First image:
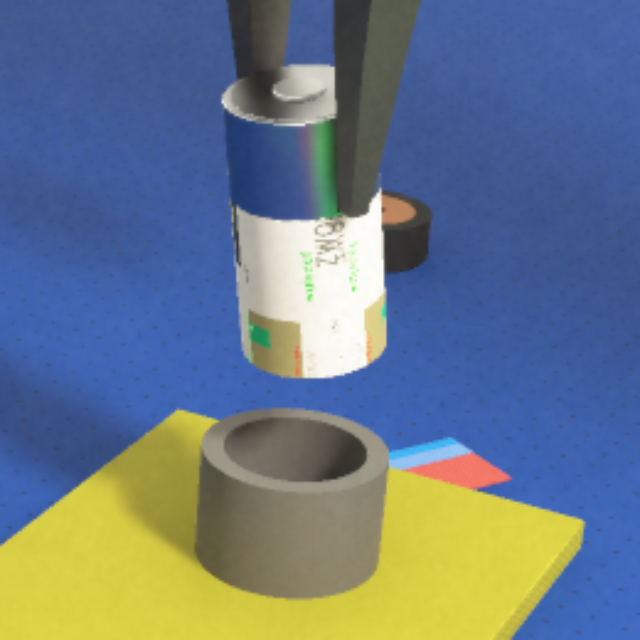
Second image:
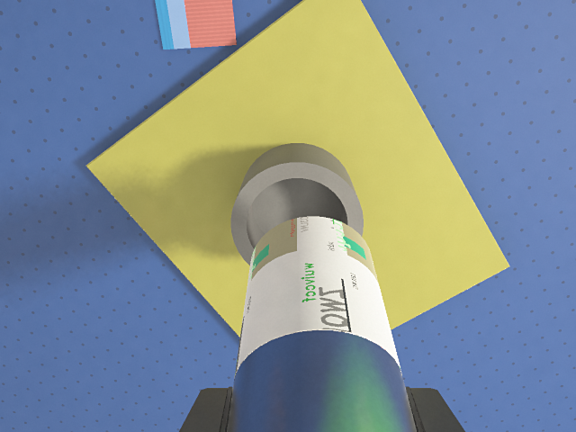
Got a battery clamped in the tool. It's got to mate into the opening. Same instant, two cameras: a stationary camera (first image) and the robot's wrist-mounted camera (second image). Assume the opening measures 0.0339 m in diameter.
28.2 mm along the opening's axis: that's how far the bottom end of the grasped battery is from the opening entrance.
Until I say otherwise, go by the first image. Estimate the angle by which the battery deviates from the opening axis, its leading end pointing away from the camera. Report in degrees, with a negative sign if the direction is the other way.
5

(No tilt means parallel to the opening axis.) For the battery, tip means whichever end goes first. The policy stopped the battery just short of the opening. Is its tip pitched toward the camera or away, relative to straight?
Its tip is pitched away from the camera.

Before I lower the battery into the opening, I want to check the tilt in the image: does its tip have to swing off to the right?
No

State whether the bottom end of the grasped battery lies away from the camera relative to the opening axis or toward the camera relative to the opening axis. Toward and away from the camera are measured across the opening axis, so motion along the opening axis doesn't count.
toward
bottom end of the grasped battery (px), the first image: [314, 344]
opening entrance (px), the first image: [295, 448]
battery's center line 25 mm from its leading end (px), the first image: [308, 245]
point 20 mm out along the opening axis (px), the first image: [302, 371]
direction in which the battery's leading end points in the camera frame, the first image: [0.05, 0.86, 0.51]
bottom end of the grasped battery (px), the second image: [311, 267]
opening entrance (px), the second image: [297, 226]
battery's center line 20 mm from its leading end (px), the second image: [314, 320]
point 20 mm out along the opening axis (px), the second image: [297, 254]
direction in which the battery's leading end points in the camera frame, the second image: [0.00, -0.52, 0.85]
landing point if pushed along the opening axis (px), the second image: [308, 225]
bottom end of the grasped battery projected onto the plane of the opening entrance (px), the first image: [305, 455]
